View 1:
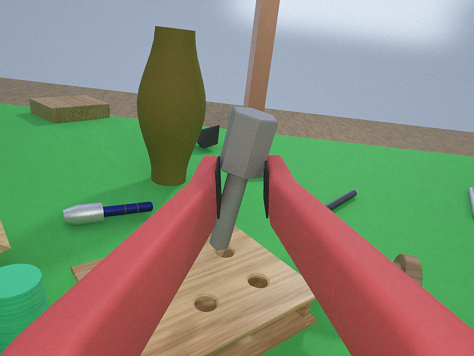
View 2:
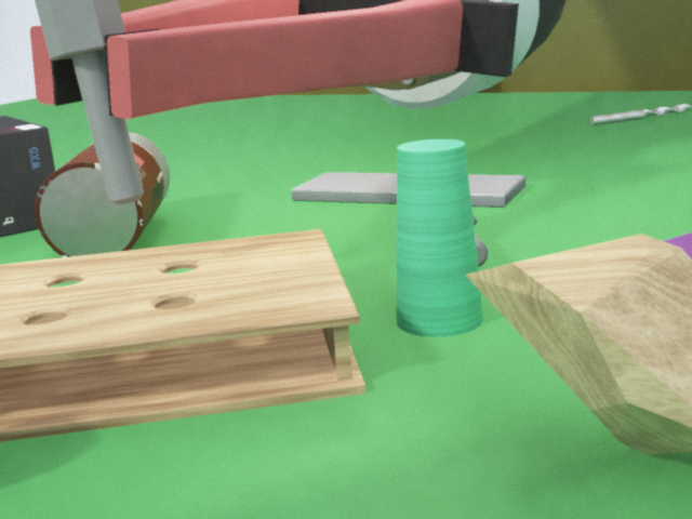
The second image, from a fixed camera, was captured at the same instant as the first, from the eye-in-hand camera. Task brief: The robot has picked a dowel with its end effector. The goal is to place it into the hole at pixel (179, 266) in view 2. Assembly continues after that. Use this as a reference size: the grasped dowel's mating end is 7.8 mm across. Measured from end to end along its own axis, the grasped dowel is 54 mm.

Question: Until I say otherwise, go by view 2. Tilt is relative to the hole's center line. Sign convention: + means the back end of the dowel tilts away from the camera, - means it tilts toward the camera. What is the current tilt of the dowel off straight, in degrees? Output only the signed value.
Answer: +5.8
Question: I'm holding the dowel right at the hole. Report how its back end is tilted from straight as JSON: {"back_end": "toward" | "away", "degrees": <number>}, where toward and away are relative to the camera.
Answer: {"back_end": "away", "degrees": 5.8}
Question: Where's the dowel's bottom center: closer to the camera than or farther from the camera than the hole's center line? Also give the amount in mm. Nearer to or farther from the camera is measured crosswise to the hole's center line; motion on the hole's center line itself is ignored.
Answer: closer, 6 mm
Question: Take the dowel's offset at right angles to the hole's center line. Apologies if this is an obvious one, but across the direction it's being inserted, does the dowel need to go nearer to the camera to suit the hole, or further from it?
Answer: further
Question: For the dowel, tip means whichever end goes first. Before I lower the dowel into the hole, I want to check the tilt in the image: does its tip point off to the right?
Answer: Yes
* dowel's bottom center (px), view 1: (218, 246)
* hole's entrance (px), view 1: (205, 302)
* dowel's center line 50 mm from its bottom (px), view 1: (252, 124)
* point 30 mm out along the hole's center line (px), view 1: (212, 234)
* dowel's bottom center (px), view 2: (127, 201)
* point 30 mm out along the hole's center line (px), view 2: (162, 142)
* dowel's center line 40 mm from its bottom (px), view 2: (81, 20)
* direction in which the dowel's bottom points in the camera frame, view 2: [0.19, 0.96, 0.22]
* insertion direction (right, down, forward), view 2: [0.08, 0.95, 0.30]
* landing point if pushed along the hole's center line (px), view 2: (140, 280)
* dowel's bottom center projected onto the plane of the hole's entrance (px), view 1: (214, 284)
